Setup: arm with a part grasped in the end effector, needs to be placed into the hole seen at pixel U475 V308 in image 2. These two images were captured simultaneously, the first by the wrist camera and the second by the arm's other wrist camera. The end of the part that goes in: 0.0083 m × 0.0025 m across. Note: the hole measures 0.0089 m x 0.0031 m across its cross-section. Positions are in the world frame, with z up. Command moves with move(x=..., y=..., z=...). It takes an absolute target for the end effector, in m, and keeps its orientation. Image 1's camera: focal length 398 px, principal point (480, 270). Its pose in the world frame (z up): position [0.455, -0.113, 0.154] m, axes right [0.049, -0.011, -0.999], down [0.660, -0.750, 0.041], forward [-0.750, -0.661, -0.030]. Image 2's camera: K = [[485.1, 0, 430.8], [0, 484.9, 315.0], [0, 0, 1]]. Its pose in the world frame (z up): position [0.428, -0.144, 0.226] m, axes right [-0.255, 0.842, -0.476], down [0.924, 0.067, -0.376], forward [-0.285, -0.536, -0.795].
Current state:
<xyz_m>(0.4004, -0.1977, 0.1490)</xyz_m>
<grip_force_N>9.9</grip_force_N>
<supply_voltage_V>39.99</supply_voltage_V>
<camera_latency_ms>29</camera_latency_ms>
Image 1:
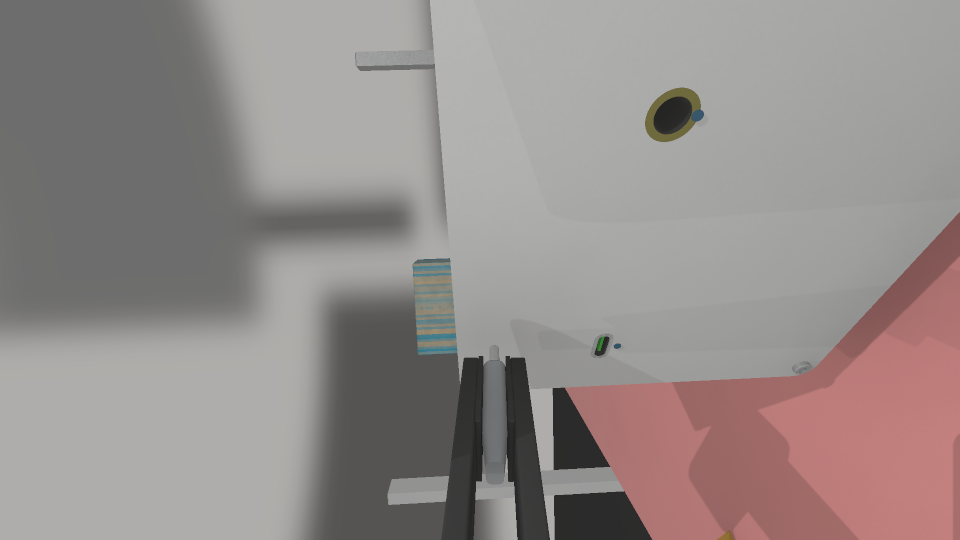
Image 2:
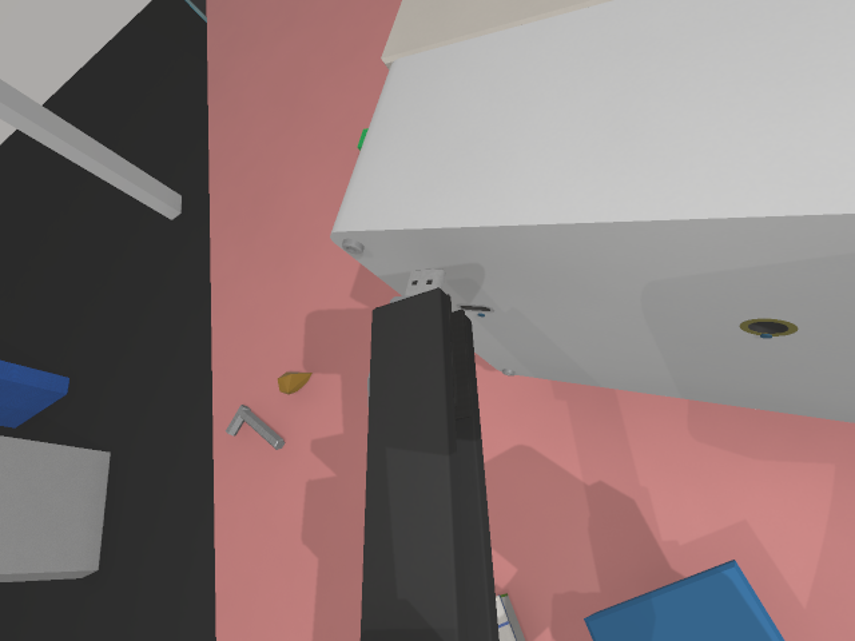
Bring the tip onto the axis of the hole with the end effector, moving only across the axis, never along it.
move(x=0.4004, y=-0.2019, z=0.1181)
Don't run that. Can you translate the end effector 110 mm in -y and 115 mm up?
move(x=0.4004, y=-0.3077, z=0.2640)
